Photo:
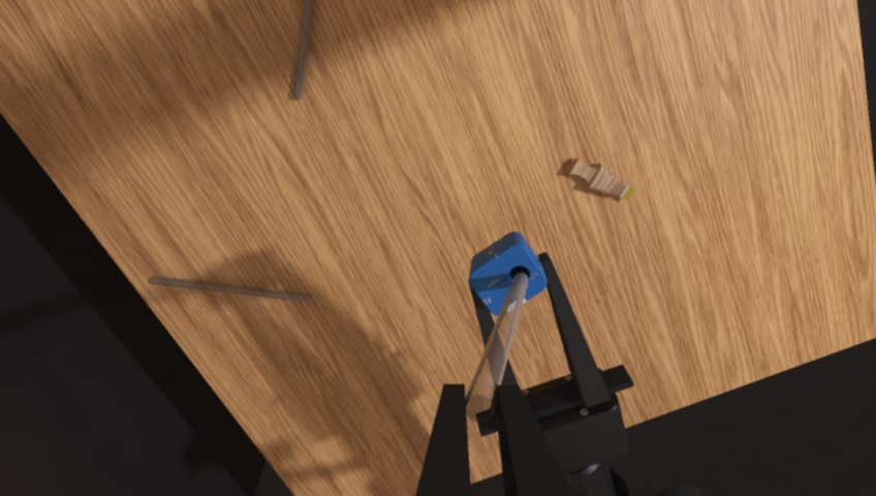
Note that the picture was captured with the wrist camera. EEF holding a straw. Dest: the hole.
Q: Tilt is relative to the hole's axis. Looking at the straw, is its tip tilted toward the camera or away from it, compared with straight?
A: away
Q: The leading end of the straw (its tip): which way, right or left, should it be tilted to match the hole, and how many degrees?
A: Left, 6.2°
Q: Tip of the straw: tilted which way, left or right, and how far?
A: 6.2° to the right
